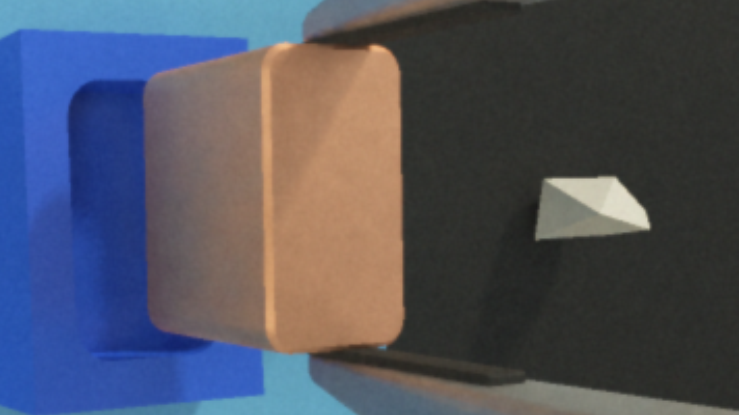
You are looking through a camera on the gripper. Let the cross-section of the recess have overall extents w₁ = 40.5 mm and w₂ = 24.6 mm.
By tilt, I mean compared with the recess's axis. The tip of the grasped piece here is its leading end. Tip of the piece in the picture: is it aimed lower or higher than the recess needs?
higher
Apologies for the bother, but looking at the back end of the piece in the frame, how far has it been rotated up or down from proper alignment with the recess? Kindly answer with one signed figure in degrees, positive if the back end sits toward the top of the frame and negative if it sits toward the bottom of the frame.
-3°
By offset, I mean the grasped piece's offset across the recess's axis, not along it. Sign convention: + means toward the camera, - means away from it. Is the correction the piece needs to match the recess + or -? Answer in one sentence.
The correction is +.
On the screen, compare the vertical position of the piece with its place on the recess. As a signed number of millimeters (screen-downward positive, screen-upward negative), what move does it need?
+1.7 mm
